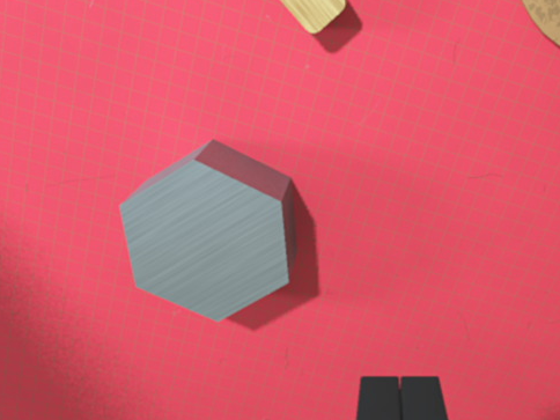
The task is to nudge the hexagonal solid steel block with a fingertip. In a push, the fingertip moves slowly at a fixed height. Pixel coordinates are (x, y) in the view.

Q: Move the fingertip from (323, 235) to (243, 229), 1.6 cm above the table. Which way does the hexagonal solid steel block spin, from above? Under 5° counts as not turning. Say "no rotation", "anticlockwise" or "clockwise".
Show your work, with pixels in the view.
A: In the view, it goes mostly left.
The center of mass is at (215, 230).
The push's line passes through the center of mass.
Pushing left, through the center of mass, slides it with almost no turn.
Answer: no rotation
